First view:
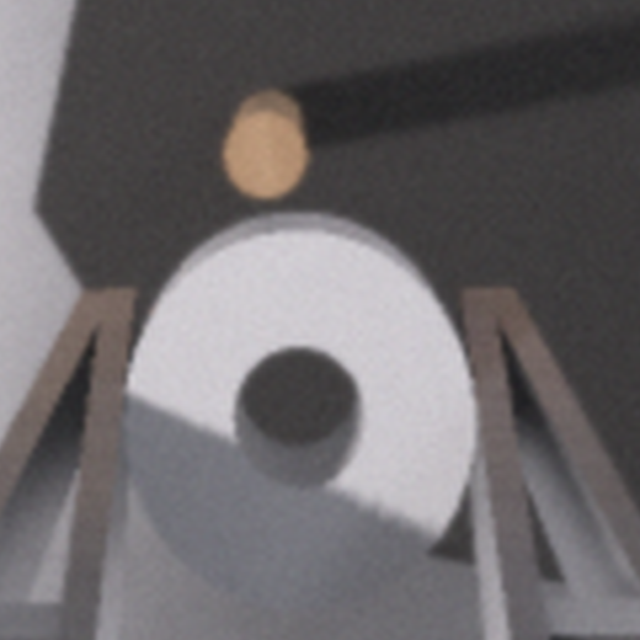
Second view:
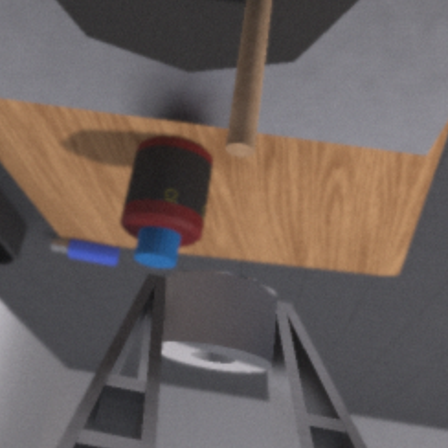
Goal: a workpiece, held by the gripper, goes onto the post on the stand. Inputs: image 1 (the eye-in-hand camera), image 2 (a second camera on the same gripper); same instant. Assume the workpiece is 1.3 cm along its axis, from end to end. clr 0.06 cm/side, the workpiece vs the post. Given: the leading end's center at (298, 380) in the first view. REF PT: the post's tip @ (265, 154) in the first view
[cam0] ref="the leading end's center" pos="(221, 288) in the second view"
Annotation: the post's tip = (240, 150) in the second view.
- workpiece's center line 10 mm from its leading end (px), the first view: (298, 407)

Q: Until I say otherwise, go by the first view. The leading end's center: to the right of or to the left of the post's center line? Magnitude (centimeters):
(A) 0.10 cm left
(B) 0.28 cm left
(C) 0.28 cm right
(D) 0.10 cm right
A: C

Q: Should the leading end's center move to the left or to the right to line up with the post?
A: left
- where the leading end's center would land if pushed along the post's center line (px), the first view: (295, 303)
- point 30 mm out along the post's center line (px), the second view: (225, 266)
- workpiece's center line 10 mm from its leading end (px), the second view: (215, 339)
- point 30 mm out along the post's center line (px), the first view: (261, 181)
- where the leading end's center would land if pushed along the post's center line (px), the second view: (242, 125)

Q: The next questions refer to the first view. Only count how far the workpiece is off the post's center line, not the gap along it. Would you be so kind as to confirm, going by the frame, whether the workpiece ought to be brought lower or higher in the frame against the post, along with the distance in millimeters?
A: Higher, 13.1 mm
